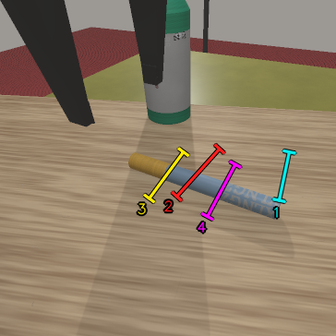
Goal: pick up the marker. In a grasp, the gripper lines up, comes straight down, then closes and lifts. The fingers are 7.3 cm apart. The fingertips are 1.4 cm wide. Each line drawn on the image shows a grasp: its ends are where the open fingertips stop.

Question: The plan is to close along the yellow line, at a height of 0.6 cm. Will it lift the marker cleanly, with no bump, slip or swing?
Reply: Yes.
